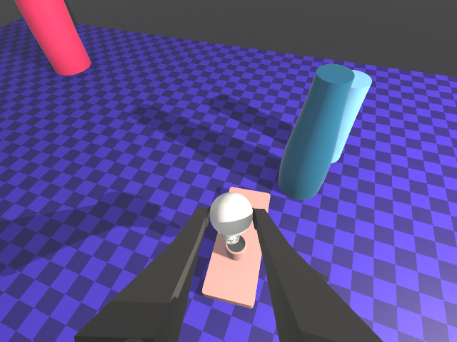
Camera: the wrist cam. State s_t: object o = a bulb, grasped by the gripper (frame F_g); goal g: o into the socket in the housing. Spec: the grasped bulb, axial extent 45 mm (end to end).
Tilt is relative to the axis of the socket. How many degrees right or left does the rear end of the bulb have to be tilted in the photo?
2° left.
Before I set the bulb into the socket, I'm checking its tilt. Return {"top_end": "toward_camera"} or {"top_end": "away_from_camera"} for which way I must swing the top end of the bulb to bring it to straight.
{"top_end": "toward_camera"}
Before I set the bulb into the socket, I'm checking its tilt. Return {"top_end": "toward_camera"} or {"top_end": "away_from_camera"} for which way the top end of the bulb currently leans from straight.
{"top_end": "away_from_camera"}
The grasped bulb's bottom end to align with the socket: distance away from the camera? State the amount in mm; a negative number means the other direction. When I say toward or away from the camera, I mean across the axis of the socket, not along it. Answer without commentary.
-0.5
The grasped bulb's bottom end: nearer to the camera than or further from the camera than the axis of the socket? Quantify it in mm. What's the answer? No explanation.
further, 0.5 mm
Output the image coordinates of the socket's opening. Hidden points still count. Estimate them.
[236, 243]
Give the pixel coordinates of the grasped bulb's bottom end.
[230, 236]
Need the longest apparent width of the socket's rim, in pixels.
18 px
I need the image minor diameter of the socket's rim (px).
18 px
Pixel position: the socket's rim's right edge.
[245, 242]
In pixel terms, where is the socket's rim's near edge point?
[236, 252]
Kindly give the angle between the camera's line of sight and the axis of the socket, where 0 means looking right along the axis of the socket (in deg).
21 deg
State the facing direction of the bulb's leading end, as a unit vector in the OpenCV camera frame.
[0.00, 0.68, 0.74]
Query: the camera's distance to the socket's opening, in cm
20.1 cm
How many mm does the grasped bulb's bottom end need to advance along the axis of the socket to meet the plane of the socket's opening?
12.9 mm
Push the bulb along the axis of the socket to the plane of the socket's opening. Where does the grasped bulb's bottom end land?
[231, 242]
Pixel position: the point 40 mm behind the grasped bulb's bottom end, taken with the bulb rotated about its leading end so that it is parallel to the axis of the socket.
[229, 210]
